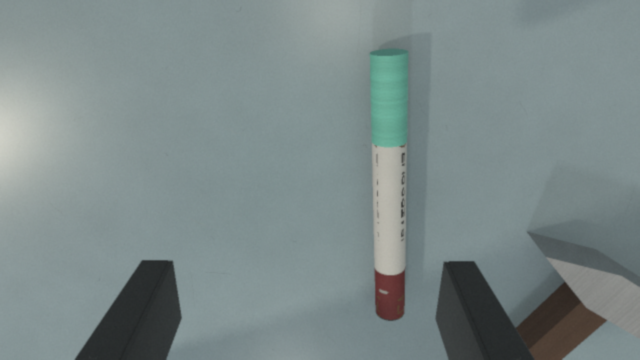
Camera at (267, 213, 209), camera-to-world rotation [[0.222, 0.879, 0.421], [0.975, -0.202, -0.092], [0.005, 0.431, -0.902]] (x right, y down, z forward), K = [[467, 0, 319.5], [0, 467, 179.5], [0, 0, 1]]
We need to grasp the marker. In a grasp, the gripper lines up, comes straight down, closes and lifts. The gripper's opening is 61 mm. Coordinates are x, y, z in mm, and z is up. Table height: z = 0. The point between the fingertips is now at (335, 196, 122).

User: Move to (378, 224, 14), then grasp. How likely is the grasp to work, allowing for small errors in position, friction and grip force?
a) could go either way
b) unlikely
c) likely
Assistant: a

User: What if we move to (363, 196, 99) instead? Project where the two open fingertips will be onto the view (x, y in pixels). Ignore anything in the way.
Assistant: (230, 315) and (432, 315)

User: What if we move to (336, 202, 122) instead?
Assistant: (204, 289) and (465, 290)

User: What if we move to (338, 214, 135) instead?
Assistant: (251, 328) and (543, 328)

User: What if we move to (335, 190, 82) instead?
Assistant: (194, 211) and (391, 212)

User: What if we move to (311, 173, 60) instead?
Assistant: (139, 128) and (321, 130)

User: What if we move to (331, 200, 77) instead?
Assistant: (224, 188) and (416, 189)

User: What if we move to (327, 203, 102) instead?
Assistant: (212, 214) and (444, 215)
